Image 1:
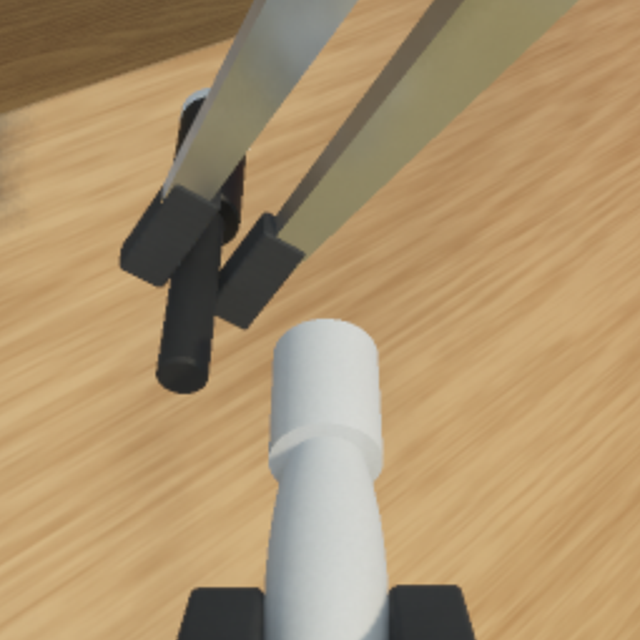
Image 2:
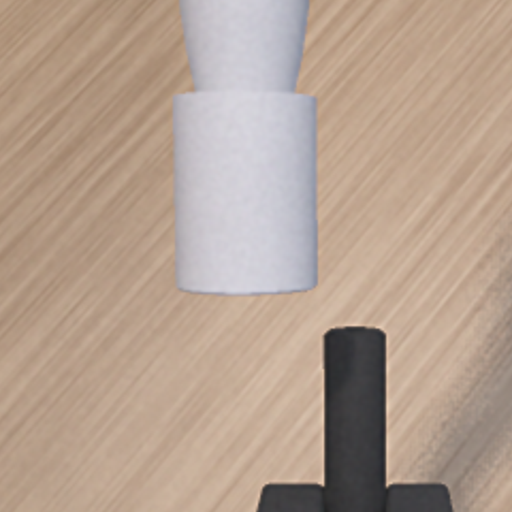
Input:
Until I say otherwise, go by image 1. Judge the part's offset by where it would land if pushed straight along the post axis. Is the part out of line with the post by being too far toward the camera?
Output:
Yes
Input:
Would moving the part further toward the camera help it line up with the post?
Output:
No
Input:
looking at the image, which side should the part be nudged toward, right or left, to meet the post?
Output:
left
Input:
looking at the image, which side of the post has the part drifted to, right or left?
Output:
right
